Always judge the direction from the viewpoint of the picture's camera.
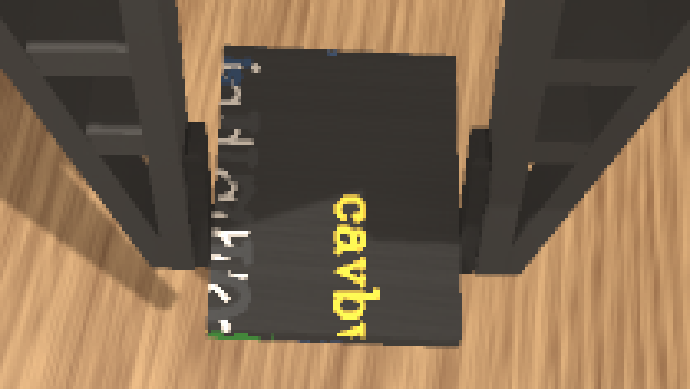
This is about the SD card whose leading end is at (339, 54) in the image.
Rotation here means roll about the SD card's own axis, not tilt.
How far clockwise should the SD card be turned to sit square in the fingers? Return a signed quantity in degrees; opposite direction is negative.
-3

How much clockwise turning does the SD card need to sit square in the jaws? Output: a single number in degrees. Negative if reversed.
-3
